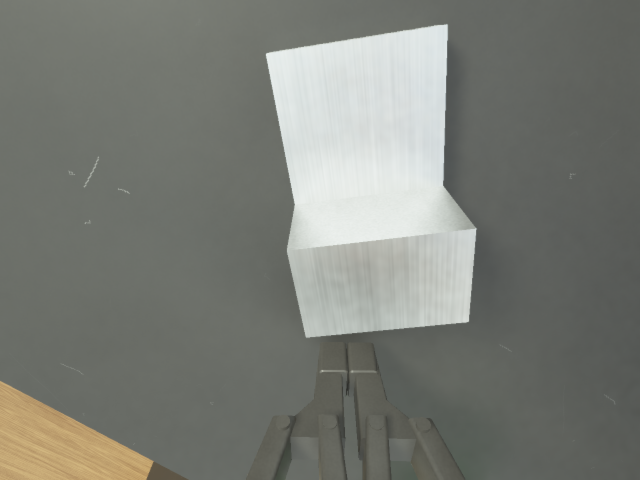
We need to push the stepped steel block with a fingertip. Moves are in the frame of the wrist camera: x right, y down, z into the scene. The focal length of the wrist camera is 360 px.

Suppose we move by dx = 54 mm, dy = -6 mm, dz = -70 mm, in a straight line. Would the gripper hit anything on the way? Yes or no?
No

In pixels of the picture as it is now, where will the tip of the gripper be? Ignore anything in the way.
(604, 428)

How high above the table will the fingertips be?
64 mm
